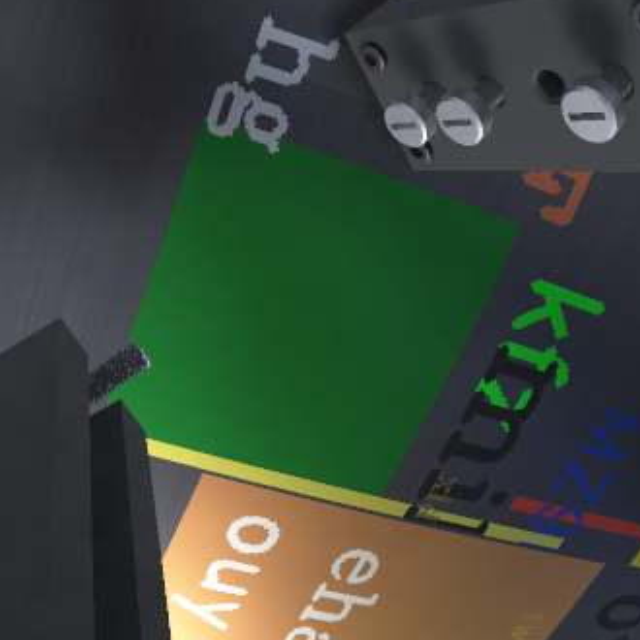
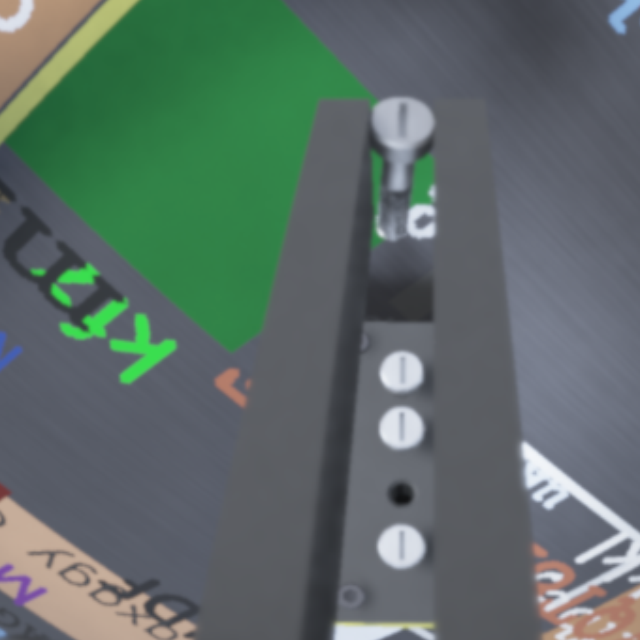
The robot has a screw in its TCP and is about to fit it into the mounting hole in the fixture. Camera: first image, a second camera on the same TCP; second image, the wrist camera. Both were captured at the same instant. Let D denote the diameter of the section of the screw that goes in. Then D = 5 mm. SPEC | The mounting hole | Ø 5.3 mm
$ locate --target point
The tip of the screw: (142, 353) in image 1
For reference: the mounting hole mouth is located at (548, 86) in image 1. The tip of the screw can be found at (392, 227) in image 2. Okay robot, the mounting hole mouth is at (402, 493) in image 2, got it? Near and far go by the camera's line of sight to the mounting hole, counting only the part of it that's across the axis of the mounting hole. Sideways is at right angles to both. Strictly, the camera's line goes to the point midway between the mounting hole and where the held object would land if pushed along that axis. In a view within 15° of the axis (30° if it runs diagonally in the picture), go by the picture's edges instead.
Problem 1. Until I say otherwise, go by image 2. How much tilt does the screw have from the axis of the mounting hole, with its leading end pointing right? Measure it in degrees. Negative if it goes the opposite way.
-4
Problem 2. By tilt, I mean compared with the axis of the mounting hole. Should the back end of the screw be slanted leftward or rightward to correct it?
It should be slanted leftward.
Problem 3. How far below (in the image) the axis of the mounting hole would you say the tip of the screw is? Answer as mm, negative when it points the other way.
-29.9
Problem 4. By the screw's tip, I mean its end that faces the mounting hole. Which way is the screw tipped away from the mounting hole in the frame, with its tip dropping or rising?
dropping
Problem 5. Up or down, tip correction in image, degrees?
Up 7°
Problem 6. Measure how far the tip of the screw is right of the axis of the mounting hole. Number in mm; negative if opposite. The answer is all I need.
-1.1
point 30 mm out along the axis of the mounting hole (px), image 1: (450, 191)
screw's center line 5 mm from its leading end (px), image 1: (115, 371)
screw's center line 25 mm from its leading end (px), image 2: (402, 125)
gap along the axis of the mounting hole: 72.5 mm
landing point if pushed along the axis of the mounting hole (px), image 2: (399, 369)
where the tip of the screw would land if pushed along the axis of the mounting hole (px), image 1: (424, 101)
